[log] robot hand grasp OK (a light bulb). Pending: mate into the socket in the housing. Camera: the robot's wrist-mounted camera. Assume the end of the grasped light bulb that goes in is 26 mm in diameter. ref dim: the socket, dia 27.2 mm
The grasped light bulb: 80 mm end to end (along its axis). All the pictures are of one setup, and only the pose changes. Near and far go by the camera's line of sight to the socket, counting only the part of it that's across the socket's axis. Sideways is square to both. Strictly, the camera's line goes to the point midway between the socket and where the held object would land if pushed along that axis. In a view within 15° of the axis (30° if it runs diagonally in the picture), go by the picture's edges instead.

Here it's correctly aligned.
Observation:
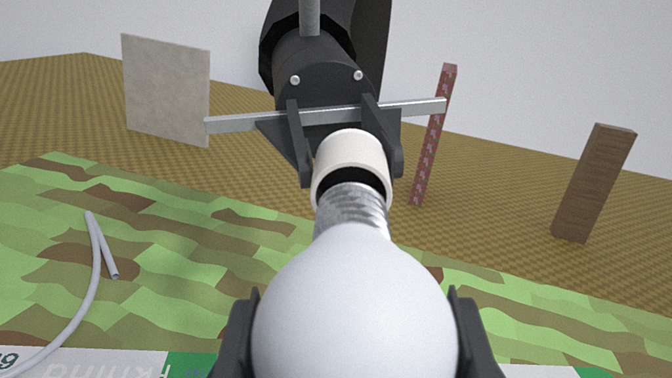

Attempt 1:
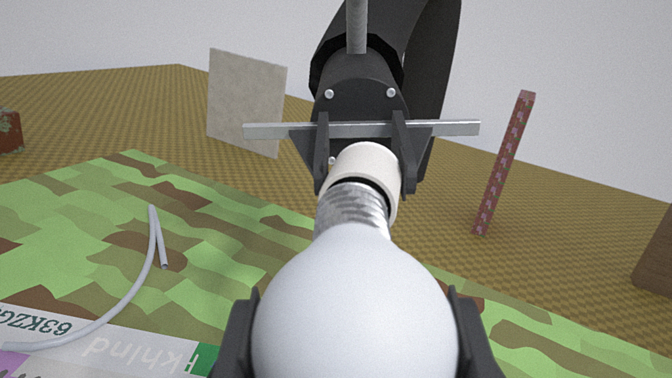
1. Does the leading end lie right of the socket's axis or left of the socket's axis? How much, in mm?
left, 1.4 mm

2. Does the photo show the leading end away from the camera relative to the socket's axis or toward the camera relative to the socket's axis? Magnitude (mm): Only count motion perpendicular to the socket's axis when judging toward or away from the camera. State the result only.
toward, 4.9 mm

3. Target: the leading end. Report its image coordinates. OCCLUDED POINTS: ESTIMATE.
[351, 211]

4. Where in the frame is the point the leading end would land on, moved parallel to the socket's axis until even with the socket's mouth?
[356, 196]

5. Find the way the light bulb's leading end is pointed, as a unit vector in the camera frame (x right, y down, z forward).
[0.02, -0.51, 0.86]

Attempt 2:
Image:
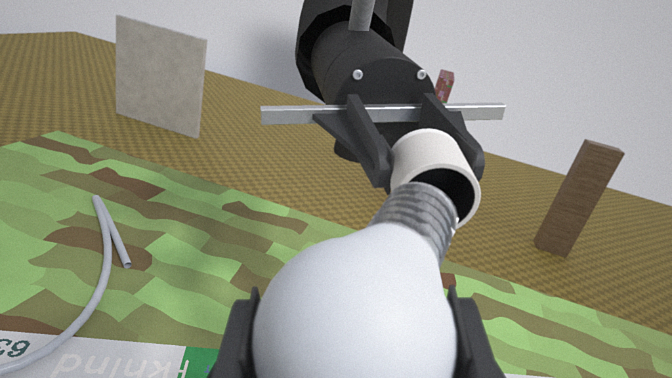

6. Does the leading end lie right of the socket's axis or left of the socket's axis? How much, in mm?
left, 6.4 mm

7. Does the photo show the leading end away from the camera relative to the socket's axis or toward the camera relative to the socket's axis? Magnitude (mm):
toward, 2.9 mm

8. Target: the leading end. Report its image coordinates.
[421, 212]

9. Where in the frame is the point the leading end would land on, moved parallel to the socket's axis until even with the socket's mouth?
[417, 199]

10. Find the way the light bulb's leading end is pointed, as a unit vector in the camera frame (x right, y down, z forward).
[0.45, -0.51, 0.74]

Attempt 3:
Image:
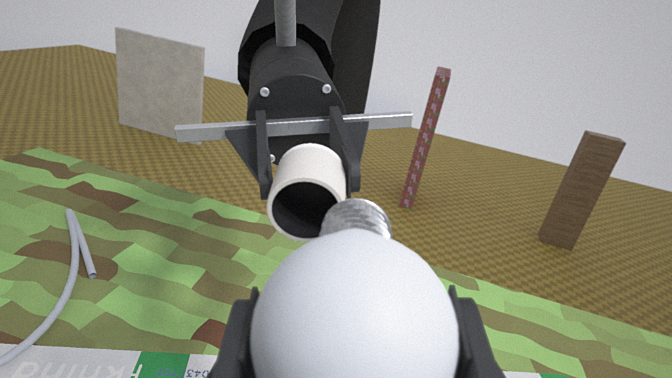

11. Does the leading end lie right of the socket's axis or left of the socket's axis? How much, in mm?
right, 19.6 mm

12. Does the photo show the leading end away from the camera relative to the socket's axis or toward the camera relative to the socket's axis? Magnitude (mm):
toward, 2.1 mm

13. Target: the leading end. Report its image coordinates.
[355, 228]

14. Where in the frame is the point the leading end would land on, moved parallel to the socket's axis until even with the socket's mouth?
[355, 209]

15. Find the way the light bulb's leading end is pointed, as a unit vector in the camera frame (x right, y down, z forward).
[0.06, -0.36, 0.93]

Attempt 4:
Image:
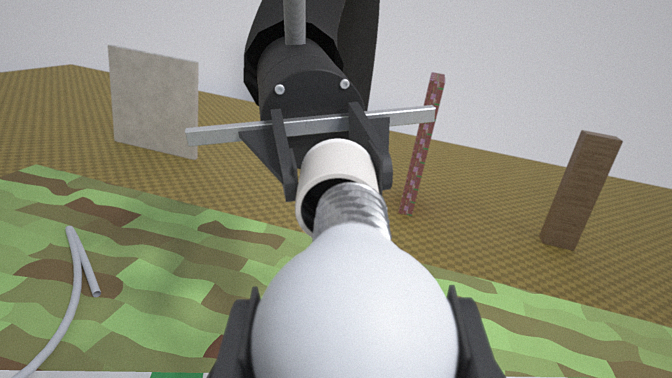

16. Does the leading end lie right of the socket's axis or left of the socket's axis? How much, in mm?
right, 4.8 mm

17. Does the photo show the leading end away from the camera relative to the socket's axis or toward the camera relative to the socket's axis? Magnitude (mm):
0.0 mm

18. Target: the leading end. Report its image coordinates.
[351, 211]

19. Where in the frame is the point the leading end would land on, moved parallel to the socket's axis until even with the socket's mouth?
[351, 210]

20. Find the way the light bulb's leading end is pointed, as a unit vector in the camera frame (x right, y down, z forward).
[0.02, -0.51, 0.86]

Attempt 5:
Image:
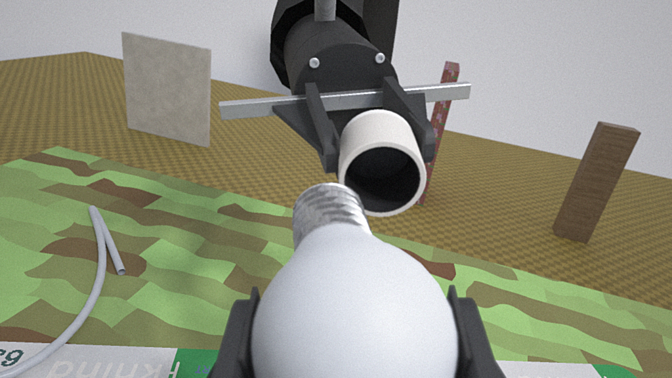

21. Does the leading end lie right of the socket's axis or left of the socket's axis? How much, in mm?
left, 20.1 mm

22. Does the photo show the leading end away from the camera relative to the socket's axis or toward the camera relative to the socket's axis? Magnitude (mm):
away, 9.2 mm

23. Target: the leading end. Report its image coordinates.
[327, 211]

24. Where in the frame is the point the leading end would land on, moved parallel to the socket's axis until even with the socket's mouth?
[327, 204]

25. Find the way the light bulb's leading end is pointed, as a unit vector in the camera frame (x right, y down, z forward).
[-0.13, -0.51, 0.85]

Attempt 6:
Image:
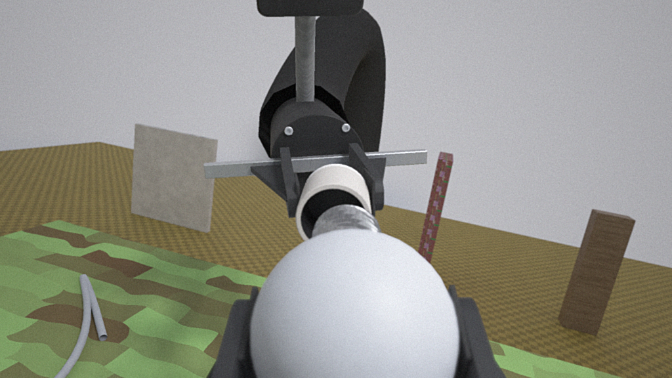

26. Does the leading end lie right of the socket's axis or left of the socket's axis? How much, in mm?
right, 5.3 mm

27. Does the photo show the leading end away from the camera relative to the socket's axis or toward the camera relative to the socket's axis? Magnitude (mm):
toward, 0.8 mm

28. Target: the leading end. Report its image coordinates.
[346, 235]

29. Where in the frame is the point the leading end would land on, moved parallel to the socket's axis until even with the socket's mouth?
[346, 218]

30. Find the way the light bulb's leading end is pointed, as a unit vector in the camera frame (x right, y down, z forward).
[-0.01, -0.30, 0.95]

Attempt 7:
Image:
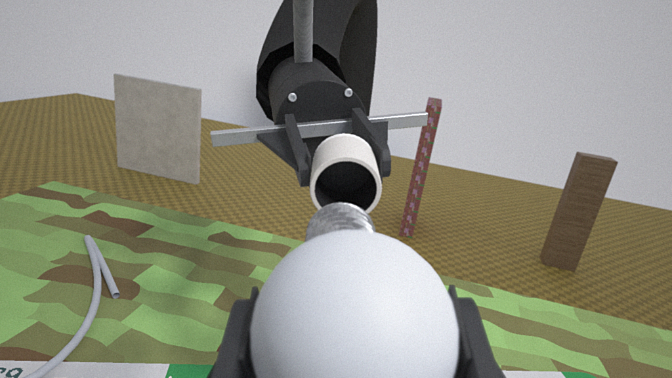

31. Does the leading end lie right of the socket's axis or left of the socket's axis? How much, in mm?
left, 3.1 mm

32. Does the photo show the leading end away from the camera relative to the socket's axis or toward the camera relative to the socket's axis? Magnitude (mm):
away, 2.7 mm

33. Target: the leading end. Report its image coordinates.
[340, 233]

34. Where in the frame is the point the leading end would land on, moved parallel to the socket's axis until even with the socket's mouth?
[338, 196]

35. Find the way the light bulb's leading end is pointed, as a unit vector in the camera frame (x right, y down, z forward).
[-0.05, -0.32, 0.94]
